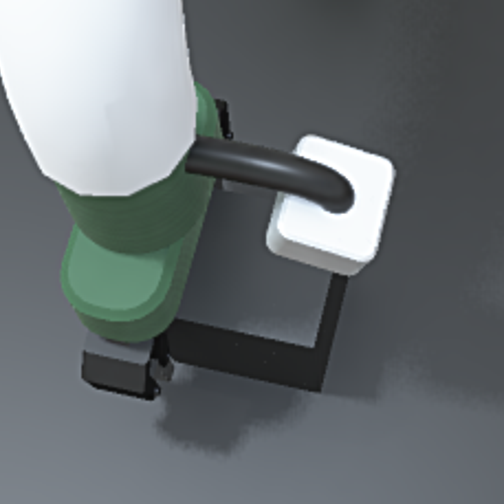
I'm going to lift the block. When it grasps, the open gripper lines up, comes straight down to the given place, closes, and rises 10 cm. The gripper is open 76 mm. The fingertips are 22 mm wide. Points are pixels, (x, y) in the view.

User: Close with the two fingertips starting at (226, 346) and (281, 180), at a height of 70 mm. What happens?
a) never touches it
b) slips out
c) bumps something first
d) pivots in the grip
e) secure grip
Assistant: e
